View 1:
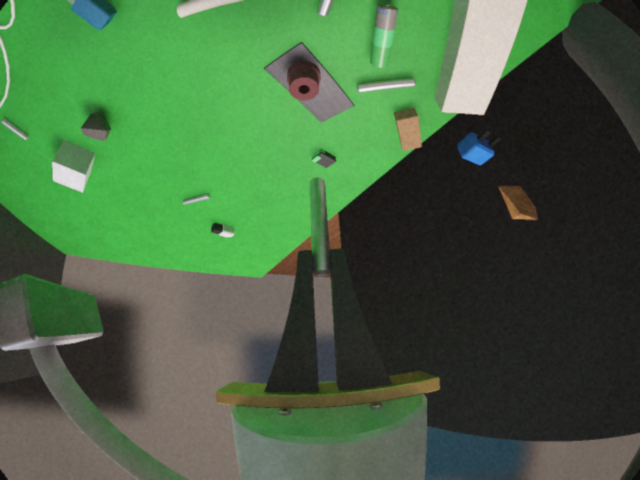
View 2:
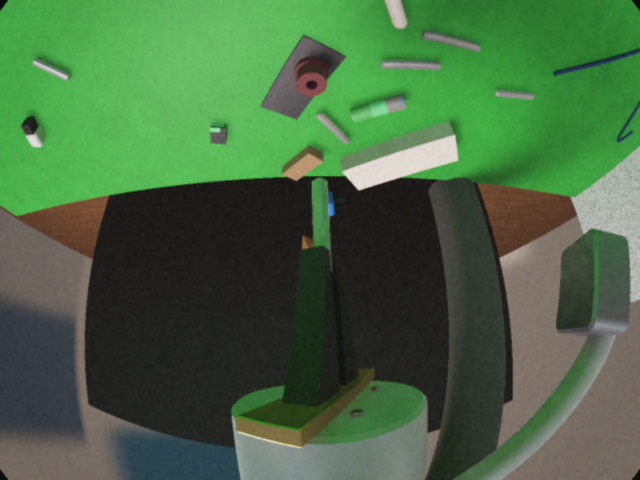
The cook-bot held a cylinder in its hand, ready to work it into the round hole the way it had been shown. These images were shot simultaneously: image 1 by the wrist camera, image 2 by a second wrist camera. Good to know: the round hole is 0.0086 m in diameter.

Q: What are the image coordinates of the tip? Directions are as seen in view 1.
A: (316, 180)
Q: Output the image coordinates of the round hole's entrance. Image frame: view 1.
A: (304, 89)
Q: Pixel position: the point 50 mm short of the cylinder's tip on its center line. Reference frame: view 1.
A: (322, 273)
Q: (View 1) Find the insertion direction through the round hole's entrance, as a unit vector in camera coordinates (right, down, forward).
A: [-0.05, -0.94, 0.35]
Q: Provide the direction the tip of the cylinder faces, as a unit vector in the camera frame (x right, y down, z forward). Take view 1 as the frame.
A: [-0.05, -0.94, 0.34]
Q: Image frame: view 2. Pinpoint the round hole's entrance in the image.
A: (311, 85)
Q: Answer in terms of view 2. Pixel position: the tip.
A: (319, 180)
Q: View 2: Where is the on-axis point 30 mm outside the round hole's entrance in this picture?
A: (312, 109)
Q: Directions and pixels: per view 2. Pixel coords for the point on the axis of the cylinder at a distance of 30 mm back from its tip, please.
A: (321, 232)
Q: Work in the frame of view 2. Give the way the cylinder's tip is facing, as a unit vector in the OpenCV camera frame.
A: [-0.04, -0.94, 0.35]
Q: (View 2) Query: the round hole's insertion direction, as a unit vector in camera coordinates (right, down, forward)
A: [-0.04, -0.94, 0.35]
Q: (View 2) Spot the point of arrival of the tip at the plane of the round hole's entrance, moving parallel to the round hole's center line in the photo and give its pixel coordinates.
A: (314, 90)
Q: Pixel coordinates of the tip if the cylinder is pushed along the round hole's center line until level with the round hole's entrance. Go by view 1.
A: (311, 89)
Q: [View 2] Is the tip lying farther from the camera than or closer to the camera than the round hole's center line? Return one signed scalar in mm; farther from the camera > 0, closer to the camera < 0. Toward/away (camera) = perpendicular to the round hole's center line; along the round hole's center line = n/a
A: 6
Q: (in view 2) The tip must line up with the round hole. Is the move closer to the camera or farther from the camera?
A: closer
